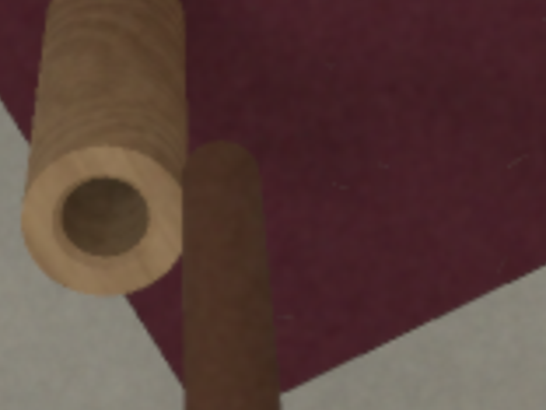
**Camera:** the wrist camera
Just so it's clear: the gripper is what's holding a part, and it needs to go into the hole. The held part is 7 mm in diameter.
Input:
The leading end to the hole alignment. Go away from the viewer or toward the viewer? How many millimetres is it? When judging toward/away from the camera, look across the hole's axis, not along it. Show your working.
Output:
Leading end at x=220, y=175, hole at x=105, y=221
Gap along the axis ≈ 2.0 mm
Pushed straight in, it lands at x=220, y=164
Its miss has a component of 56.9 px toward the viewer
Scale that way ≈ 9.98 px/mm
Offset = 56.9 / 9.98 = 5.7 mm
=> away, 5.7 mm
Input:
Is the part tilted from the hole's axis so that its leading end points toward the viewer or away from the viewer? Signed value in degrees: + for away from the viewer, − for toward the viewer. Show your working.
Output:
If it were straight, the part would be seen about 28° from end-on
It's seen about 25° from end-on
Its tail end leans 28 - 25 = 3° toward the viewer, so its leading end points away from the viewer
=> 3
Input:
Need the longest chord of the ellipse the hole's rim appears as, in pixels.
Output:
89 px
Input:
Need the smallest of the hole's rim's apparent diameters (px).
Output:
79 px
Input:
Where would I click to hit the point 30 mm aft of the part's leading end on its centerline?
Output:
x=229, y=348
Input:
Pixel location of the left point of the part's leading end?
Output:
x=186, y=175
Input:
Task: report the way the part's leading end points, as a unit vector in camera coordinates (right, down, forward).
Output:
[-0.03, -0.23, 0.97]
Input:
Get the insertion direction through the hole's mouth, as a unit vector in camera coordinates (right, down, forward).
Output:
[-0.04, -0.28, 0.96]
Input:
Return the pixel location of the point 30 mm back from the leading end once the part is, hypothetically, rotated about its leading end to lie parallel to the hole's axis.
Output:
x=230, y=367
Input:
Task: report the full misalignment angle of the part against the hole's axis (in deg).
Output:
3 degrees
